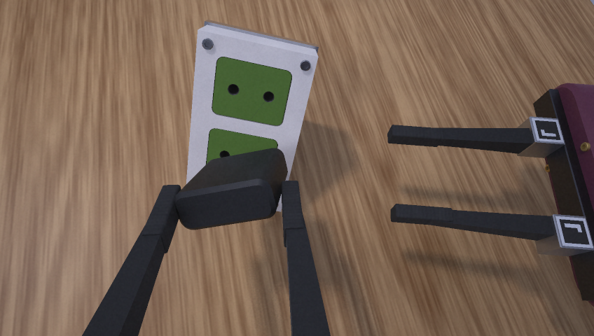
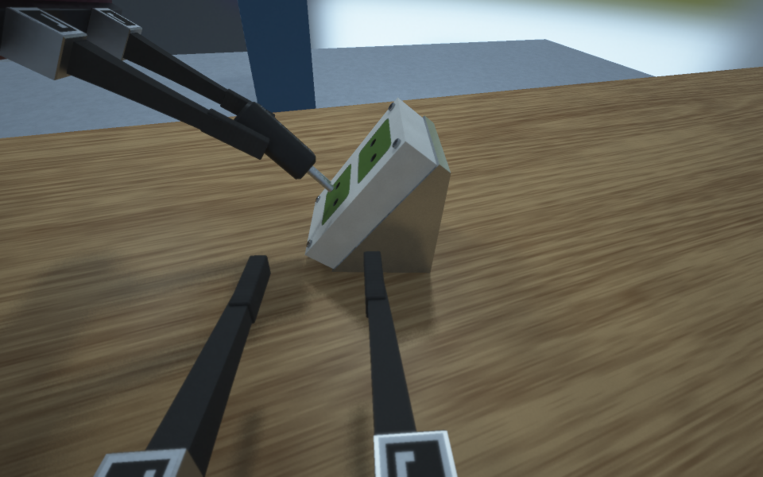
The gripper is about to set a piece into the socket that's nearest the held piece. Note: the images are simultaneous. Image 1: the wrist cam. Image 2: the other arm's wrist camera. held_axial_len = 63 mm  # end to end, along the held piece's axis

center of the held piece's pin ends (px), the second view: (330, 187)

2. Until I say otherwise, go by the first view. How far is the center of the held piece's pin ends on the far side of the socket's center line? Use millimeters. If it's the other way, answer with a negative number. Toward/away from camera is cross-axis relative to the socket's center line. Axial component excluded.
-7

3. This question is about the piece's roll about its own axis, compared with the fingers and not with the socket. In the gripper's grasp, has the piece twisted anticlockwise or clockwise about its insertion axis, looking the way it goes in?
Anticlockwise

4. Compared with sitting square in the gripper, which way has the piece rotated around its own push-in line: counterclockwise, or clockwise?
It has rotated counterclockwise, by 12 degrees.
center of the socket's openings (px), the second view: (336, 193)

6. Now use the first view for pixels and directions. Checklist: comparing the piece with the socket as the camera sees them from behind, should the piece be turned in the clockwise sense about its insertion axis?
Yes

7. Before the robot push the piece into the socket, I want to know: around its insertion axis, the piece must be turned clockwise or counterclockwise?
Clockwise
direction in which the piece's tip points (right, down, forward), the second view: [0.70, 0.60, 0.38]
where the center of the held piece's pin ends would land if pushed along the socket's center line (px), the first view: (256, 150)
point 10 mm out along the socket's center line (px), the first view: (238, 166)
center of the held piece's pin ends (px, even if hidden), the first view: (255, 156)
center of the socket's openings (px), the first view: (240, 158)
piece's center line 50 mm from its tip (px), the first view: (231, 193)

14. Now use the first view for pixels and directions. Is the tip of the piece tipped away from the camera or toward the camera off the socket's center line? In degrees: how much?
away, 6°

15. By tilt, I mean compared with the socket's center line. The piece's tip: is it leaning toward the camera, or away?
away
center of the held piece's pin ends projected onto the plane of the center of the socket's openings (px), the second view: (341, 193)
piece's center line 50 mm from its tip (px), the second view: (264, 129)
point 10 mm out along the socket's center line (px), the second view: (323, 186)

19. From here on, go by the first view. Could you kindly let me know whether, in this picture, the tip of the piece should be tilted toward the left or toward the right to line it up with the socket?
The tip should be tilted toward the left.

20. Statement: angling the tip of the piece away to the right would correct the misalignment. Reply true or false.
false
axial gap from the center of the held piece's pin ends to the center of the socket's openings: 8 mm
